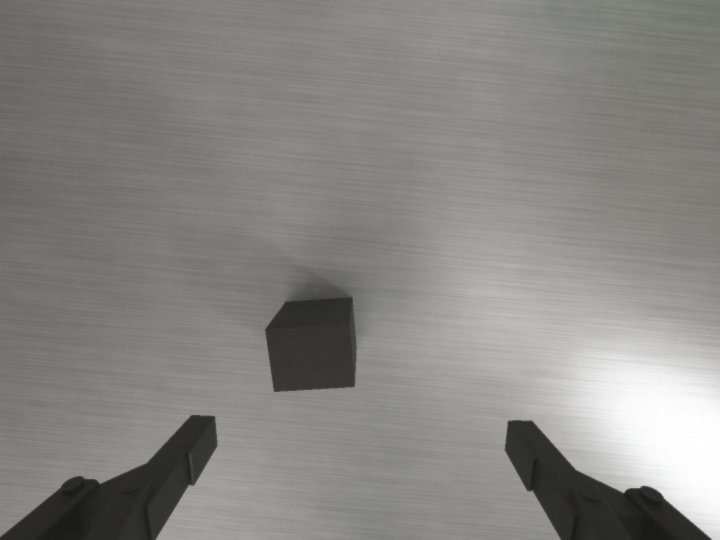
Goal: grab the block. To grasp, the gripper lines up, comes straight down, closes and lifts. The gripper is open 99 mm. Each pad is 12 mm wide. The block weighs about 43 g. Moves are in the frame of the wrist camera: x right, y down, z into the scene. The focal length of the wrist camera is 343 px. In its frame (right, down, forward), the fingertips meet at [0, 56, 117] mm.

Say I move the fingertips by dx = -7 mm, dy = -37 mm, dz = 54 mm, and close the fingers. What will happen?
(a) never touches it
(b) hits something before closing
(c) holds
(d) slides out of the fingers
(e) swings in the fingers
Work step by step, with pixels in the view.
Open fingertips: [248, 306] and [446, 308]
Their height above the table: 20 mm
Way in: clear.
The fingers overlap it by 20 mm from their tips.
They meet a corner or a slope.
That's too steep for friction to hold.
Answer: d

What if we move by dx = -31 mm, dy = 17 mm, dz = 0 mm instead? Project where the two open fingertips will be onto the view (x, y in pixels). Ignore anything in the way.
[128, 479] and [416, 484]
